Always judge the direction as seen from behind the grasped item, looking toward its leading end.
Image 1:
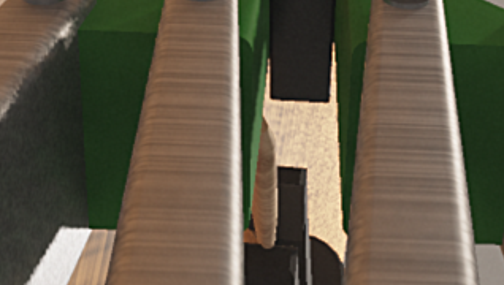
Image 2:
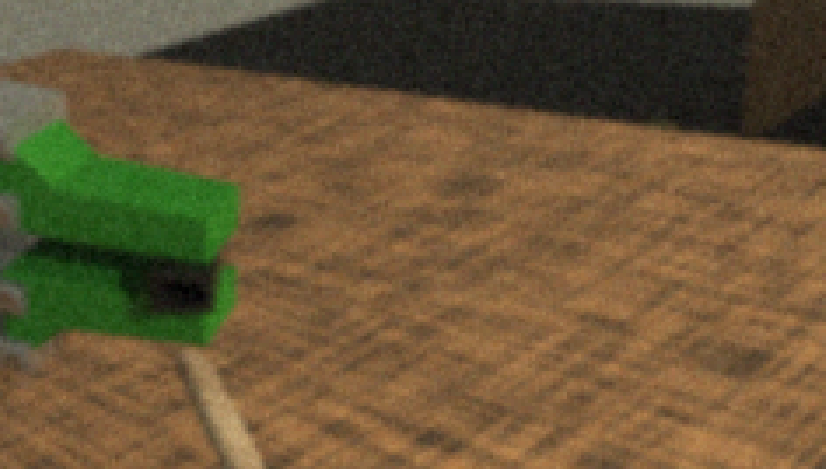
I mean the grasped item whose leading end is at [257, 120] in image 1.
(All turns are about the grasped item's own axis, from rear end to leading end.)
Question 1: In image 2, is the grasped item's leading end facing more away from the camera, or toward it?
Away
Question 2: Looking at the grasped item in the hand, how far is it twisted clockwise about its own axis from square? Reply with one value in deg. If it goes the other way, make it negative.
32
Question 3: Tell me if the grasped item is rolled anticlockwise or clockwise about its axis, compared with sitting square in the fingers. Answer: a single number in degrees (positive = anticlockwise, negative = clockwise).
-32
